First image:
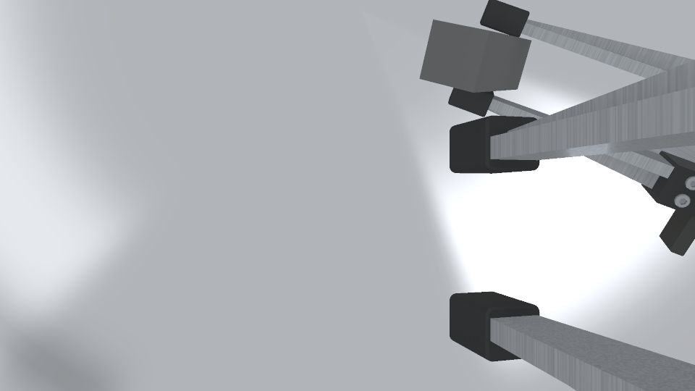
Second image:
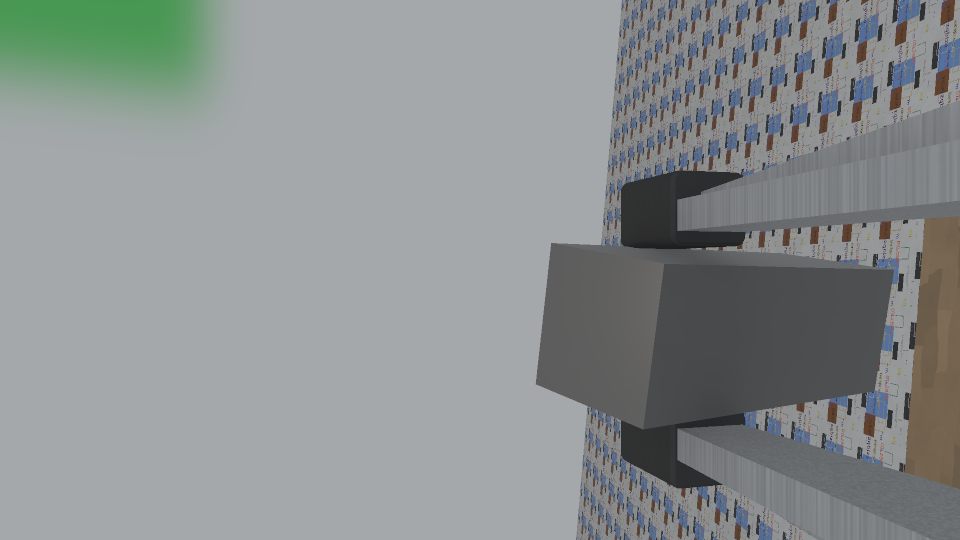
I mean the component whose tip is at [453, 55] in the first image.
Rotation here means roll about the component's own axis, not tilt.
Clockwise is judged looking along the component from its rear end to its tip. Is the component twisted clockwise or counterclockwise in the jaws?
Clockwise
